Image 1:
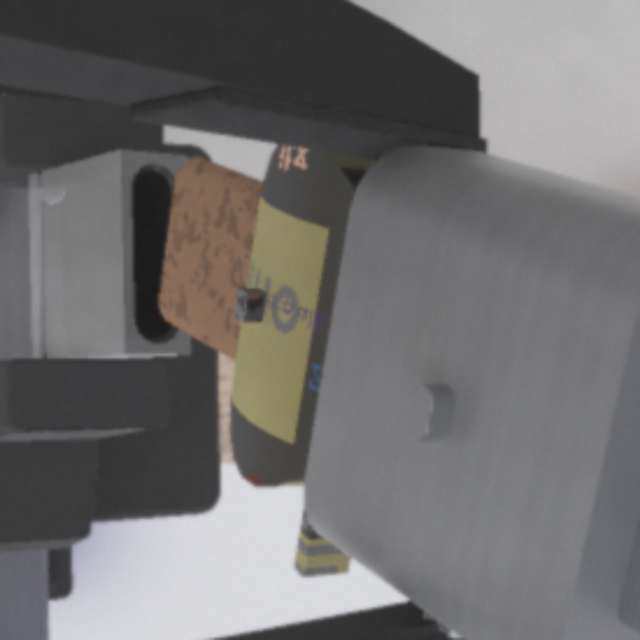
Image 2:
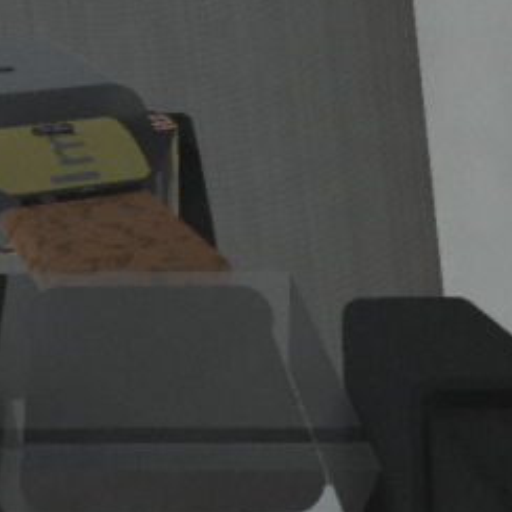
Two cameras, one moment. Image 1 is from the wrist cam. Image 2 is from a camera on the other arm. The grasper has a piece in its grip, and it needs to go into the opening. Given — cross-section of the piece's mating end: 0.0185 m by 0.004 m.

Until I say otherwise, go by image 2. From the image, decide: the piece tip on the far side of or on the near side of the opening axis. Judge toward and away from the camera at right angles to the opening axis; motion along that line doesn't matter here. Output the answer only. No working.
Far side
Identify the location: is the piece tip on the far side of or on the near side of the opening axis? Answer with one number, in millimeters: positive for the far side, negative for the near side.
2.7
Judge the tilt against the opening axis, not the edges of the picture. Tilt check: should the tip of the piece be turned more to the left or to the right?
left
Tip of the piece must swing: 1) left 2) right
1
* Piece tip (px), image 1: [182, 239]
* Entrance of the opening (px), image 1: [156, 253]
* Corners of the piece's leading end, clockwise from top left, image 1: [178, 159], [208, 162], [187, 316], [157, 315]
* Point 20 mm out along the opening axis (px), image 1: [251, 238]
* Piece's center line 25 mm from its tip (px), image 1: [301, 297]
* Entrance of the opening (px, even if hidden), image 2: [148, 321]
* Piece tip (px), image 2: [147, 290]
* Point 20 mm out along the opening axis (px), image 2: [134, 220]
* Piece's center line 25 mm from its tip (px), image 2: [67, 200]
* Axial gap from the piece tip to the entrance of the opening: 10.4 mm
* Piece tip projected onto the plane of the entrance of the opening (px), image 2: [156, 350]
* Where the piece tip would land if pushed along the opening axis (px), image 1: [136, 247]
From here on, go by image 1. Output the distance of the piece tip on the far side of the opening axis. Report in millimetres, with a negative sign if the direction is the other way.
-2.5
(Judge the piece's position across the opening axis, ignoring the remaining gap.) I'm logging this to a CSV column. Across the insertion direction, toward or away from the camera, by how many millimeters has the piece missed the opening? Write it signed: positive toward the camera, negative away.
2.5
